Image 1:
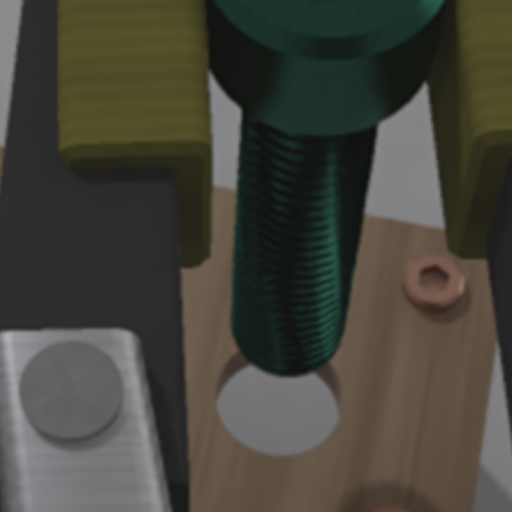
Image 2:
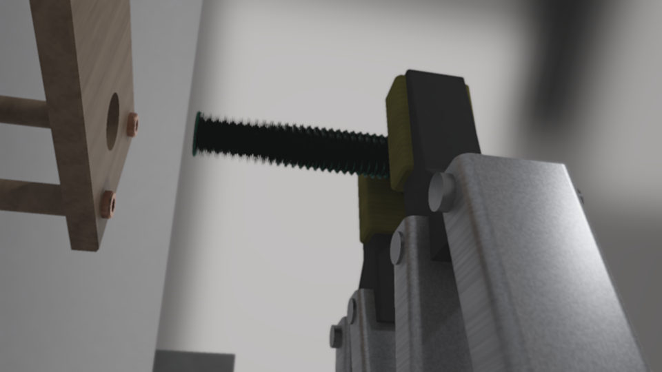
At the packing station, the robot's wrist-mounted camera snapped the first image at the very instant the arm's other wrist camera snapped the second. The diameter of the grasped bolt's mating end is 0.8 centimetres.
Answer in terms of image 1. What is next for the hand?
It's lined up and straight, so slide it straight in.
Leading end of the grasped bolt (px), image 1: (287, 327)
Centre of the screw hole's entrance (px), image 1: (279, 395)
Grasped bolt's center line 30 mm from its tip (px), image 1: (311, 101)
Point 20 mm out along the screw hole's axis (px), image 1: (291, 276)
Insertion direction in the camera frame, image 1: [0.06, 0.52, 0.85]
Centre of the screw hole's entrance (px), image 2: (113, 121)
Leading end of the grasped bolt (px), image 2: (194, 133)
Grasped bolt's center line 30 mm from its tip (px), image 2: (370, 155)
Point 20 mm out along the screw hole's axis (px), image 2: (237, 136)
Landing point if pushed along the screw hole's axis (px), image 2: (112, 124)
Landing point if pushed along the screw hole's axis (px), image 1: (279, 401)
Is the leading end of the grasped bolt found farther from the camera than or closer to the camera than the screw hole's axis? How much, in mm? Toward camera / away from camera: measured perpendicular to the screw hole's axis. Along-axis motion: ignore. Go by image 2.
0 mm
